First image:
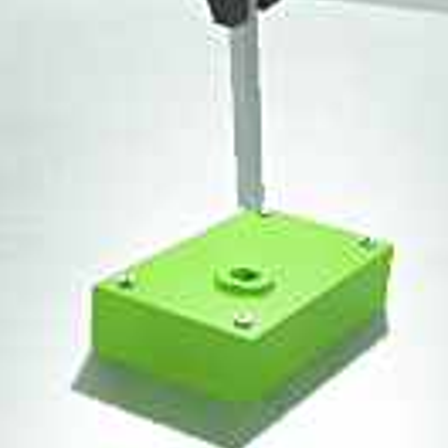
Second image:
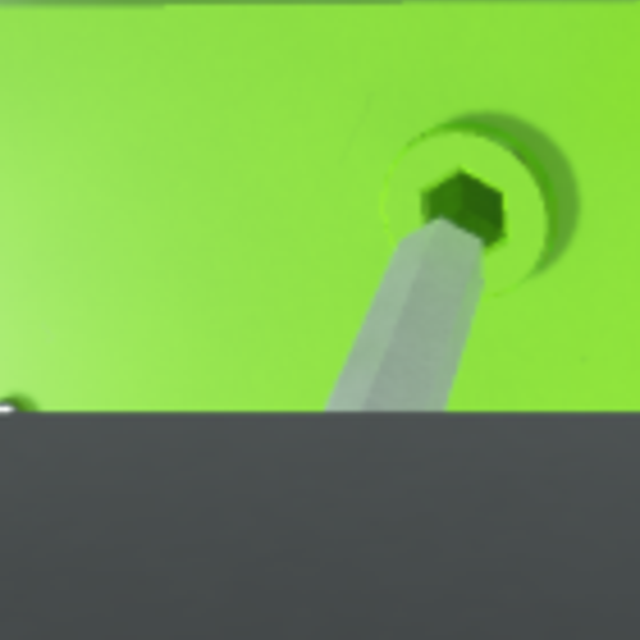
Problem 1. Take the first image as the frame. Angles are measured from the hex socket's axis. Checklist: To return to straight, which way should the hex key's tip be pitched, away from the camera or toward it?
The tip should be pitched 11.5° toward the camera.
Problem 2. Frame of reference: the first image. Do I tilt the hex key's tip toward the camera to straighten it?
Yes.
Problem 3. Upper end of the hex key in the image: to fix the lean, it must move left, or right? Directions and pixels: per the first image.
right
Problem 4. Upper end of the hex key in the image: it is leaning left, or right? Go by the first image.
left
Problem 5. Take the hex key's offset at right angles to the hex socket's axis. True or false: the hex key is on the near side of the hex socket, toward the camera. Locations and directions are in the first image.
True
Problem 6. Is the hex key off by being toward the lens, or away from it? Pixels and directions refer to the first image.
Toward the lens, 5.9 mm.
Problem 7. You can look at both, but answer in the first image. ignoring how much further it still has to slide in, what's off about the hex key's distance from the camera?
it's too close
